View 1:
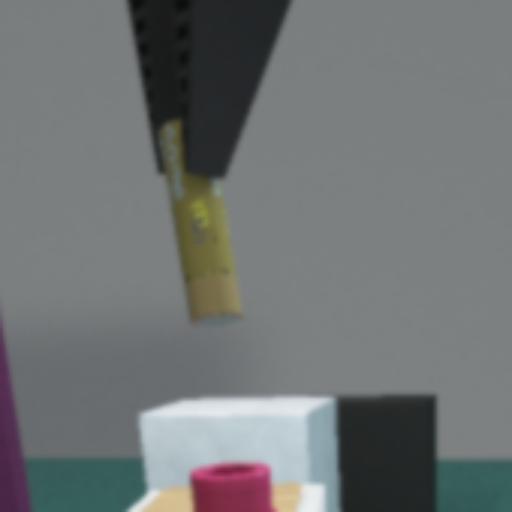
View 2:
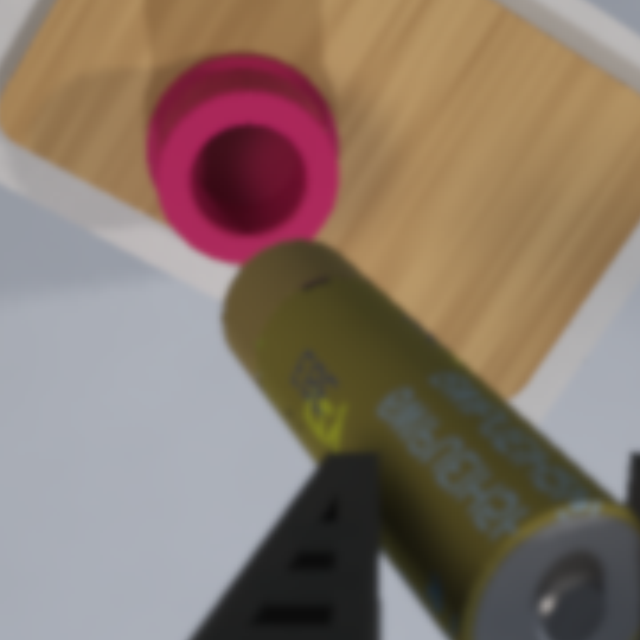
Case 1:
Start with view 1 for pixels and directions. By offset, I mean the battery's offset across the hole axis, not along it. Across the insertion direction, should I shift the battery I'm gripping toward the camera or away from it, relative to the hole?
I should shift it toward the camera.
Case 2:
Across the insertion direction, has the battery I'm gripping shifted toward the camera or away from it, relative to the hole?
It has shifted away from the camera.
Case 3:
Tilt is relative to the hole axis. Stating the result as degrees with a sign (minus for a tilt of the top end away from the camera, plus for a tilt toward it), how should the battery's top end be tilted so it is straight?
+14°
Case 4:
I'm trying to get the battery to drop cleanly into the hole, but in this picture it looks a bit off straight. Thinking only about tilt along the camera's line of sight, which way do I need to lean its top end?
Toward the camera
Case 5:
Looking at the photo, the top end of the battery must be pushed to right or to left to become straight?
right
